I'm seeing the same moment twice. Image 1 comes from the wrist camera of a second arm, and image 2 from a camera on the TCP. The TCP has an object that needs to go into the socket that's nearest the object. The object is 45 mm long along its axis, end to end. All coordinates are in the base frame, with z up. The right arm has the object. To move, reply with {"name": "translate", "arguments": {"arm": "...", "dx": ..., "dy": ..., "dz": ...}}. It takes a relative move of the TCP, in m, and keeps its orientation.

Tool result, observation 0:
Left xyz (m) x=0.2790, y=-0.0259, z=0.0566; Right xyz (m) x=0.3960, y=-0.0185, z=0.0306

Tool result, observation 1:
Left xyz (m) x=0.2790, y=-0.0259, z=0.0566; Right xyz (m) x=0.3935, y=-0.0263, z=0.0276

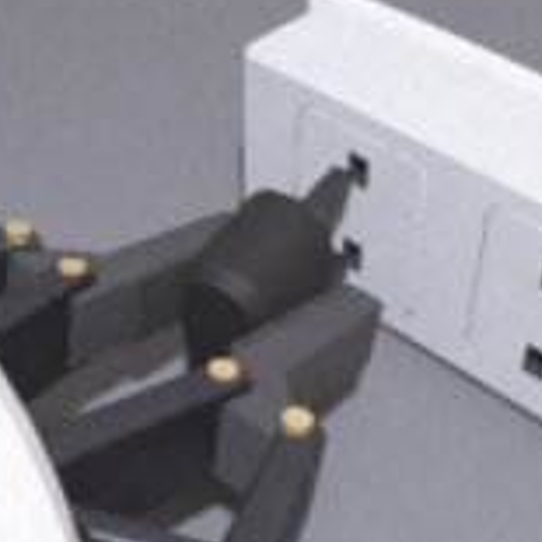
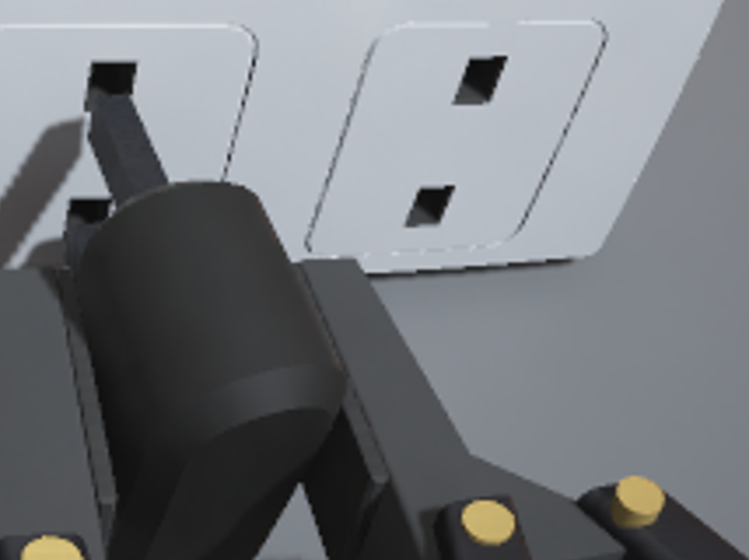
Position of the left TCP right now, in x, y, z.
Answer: x=0.2790, y=-0.0259, z=0.0566
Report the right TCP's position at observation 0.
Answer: x=0.3960, y=-0.0185, z=0.0306
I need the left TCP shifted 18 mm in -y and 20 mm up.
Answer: {"name": "translate", "arguments": {"arm": "left", "dx": 0.0000, "dy": -0.0180, "dz": 0.0200}}
